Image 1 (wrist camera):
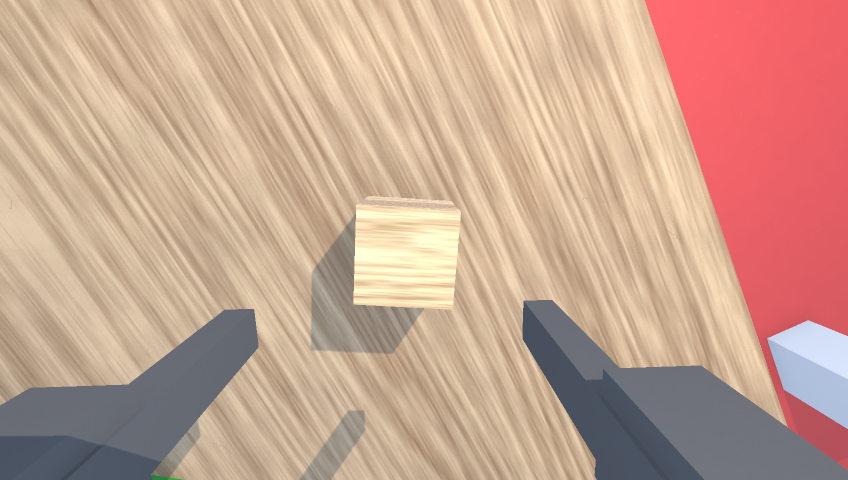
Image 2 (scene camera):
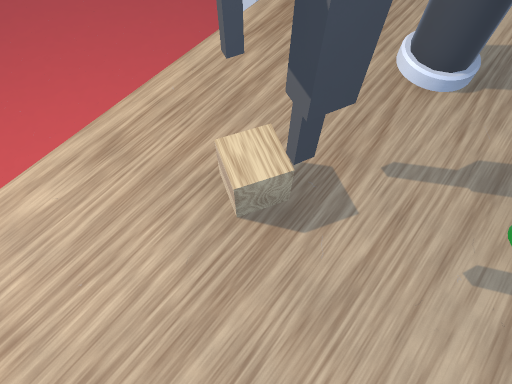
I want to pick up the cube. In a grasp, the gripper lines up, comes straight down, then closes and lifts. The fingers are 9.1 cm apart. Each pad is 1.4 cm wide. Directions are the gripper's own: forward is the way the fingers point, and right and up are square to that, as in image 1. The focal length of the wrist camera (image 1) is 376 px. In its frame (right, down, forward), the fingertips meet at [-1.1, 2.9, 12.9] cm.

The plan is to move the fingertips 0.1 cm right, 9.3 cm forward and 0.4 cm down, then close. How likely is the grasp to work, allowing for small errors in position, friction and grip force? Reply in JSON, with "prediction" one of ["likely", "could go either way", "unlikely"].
{"prediction": "likely"}

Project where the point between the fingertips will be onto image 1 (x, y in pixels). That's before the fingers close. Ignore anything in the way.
[402, 263]

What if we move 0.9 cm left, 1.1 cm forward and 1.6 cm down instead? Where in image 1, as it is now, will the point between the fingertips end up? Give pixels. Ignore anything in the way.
[370, 352]

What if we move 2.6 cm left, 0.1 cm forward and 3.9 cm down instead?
[325, 424]

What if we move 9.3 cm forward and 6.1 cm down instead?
[404, 352]

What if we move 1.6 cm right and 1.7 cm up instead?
[436, 274]

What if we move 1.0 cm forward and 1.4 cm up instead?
[390, 275]

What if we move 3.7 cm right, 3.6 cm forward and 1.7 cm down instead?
[479, 322]

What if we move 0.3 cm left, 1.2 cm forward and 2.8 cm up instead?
[379, 236]

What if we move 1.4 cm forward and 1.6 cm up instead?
[391, 266]
